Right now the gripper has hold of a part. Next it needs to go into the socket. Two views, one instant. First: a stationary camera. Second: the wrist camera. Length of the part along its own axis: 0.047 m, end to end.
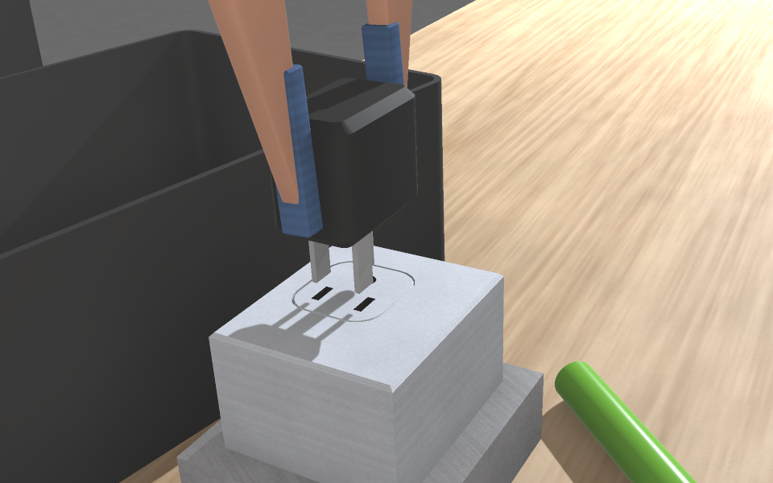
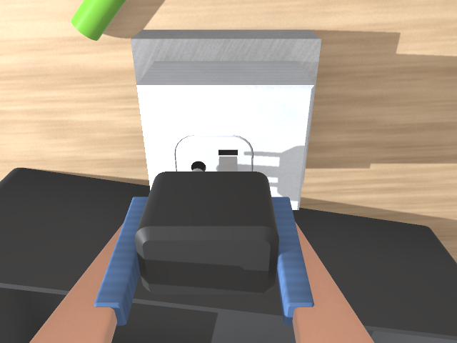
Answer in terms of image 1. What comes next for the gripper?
It's lined up and straight, so slide it straight in.
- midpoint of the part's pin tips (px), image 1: x=353, y=274
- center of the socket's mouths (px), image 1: x=353, y=289
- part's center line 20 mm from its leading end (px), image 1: x=348, y=202
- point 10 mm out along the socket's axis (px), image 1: x=351, y=255
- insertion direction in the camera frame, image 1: [0.04, 0.90, 0.44]
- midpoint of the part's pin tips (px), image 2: x=213, y=173
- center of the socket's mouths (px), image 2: x=214, y=167
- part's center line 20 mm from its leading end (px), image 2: x=211, y=205
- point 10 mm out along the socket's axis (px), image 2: x=213, y=181
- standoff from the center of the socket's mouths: 4.5 mm
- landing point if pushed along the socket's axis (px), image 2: x=214, y=167
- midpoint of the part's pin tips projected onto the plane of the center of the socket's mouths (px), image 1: x=354, y=290

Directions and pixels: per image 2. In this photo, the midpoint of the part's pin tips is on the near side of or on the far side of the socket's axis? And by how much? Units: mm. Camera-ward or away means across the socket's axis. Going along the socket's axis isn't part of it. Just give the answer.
0.2 mm to the near side
